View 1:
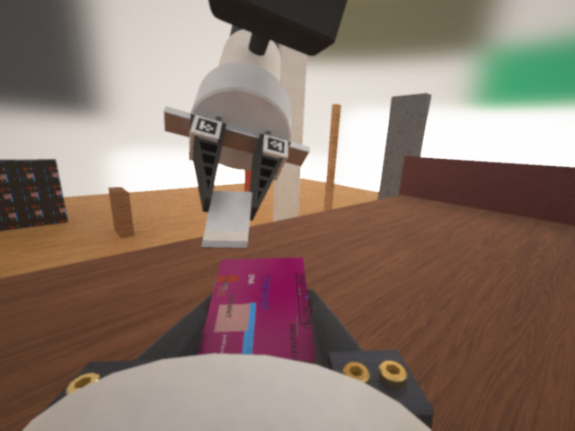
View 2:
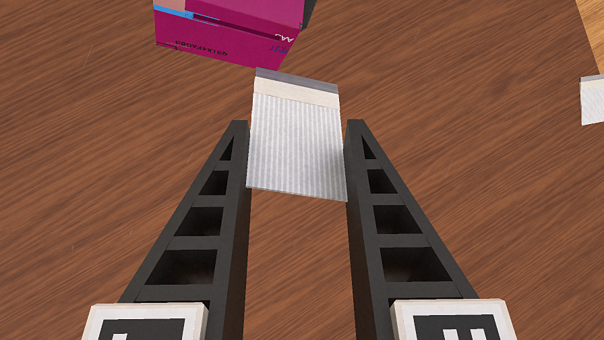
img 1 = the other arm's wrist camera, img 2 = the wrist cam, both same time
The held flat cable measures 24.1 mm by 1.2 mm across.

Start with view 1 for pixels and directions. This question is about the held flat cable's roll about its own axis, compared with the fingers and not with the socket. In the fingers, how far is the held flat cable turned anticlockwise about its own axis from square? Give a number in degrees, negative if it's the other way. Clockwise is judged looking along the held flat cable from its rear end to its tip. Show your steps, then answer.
Across its tip, its midline runs from (201, 247) to (247, 248)
Square in the fingers, that would run from (201, 244) to (246, 251)
So it's rolled about 16° clockwise
Final answer: -16
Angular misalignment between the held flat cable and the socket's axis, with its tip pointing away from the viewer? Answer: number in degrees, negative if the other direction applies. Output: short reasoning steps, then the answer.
Tip at (224, 247)
30 mm back along its center line: (231, 203)
If it were straight, that would be at (232, 216)
The difference has a component of 14.8 px toward the viewer
At about 1.35 px/mm, that's 14.8 / 1.35 = 11.0 mm
Its rear end leans asin(11.0 / 30) = 22° that way, so its tip points away from the viewer
Final answer: 22
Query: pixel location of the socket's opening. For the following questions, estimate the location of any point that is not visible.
(257, 269)
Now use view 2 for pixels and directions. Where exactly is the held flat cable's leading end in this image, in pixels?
(297, 77)
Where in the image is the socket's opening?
(238, 28)
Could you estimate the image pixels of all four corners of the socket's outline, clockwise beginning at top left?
(193, 13), (280, 37), (278, 41), (193, 18)
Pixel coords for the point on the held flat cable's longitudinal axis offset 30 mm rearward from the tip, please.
(298, 162)
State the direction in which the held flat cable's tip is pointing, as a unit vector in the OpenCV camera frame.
[-0.01, -0.82, 0.57]
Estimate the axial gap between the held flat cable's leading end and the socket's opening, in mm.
12.8 mm
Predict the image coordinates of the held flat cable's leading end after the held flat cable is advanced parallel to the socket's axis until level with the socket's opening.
(301, 37)
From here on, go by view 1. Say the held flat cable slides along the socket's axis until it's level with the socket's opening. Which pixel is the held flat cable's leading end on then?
(220, 265)
